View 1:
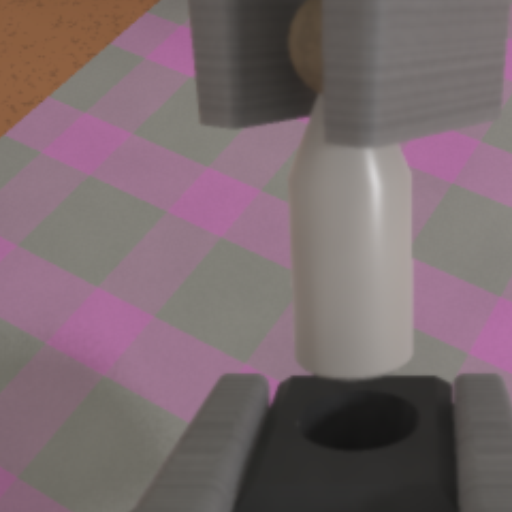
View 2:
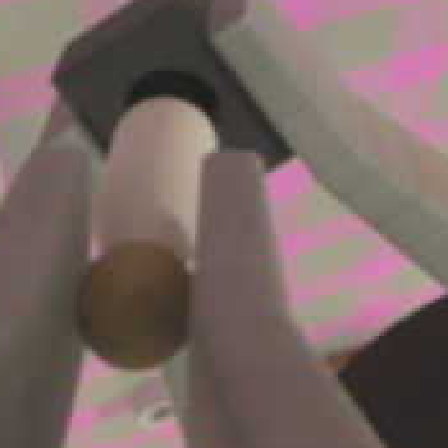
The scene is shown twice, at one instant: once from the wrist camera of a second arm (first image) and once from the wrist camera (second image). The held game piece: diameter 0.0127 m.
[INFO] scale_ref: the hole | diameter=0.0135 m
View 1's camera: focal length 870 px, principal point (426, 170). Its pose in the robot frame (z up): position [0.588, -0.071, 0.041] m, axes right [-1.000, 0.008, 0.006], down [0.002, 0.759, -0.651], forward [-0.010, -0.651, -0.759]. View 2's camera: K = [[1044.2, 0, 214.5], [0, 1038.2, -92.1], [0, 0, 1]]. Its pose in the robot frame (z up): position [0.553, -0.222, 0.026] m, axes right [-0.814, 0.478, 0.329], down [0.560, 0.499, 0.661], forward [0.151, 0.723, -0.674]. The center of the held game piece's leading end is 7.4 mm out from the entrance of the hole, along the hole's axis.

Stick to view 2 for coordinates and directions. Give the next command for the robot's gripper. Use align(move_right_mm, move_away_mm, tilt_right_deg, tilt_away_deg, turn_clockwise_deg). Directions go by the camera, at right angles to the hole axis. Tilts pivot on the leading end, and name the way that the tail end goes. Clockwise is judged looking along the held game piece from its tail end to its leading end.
align(0.2, -0.3, 0, 0, 0)
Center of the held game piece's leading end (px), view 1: (354, 356)
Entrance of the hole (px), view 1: (358, 418)
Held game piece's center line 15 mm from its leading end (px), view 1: (350, 222)
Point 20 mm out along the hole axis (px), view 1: (355, 243)
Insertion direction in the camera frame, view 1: [0.00, 0.98, 0.21]
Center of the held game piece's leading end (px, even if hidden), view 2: (165, 144)
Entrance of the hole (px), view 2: (171, 116)
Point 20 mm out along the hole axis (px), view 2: (159, 191)
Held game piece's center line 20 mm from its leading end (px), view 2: (150, 228)
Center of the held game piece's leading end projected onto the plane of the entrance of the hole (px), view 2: (169, 119)
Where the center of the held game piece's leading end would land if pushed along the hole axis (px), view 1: (355, 419)
